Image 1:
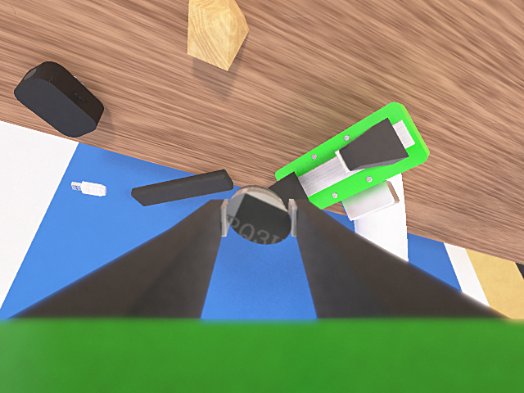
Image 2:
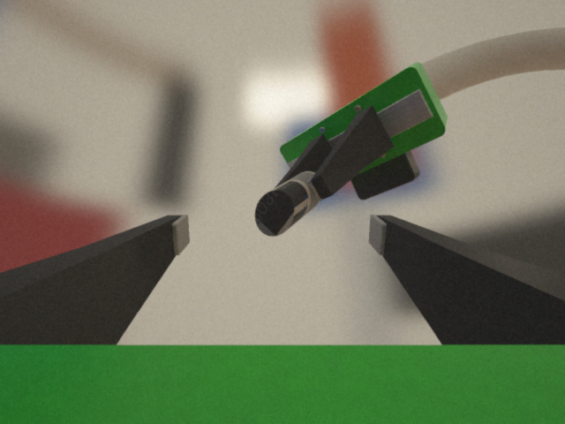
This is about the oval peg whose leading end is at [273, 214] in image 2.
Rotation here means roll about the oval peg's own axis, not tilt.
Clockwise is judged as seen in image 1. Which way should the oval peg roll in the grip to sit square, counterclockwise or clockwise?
Counterclockwise

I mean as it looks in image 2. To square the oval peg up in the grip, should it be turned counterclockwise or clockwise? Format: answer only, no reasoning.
Clockwise

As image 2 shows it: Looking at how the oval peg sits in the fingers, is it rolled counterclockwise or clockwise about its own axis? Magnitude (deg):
24 deg counterclockwise

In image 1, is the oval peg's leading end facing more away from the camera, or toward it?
Away
